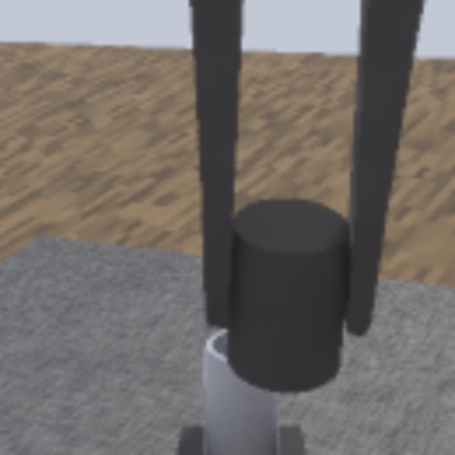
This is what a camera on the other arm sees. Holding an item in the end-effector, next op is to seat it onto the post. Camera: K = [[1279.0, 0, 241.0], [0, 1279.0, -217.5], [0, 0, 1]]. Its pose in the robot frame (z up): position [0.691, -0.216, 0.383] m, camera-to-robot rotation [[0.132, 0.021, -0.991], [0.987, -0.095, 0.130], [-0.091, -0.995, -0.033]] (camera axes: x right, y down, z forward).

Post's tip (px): (241,344)
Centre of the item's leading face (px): (283,359)
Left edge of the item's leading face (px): (226,356)
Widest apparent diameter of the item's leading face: 115 px
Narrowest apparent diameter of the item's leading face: 67 px
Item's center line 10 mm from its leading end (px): (287,291)
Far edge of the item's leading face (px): (282,327)
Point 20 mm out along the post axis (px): (241,205)
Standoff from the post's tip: 1.0 mm
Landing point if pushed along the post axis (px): (283,366)
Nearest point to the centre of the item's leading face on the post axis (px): (241,337)
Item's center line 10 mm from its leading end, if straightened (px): (283,287)
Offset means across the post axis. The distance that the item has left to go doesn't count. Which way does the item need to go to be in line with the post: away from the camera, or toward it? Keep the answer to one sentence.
It needs to go away from the camera.
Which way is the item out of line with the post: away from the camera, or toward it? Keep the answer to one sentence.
It is out of line toward the camera.
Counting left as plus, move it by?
5.8 mm
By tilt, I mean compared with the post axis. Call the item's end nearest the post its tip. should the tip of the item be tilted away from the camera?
no
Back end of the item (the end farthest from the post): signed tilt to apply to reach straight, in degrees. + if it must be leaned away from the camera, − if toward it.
6°
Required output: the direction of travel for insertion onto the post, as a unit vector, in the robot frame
[-0.02, -0.09, -1.00]
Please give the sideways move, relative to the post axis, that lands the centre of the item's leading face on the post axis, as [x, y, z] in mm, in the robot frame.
[-6.9, -4.8, 0.6]
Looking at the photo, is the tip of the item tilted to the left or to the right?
To the left.
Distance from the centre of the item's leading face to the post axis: 8.4 mm
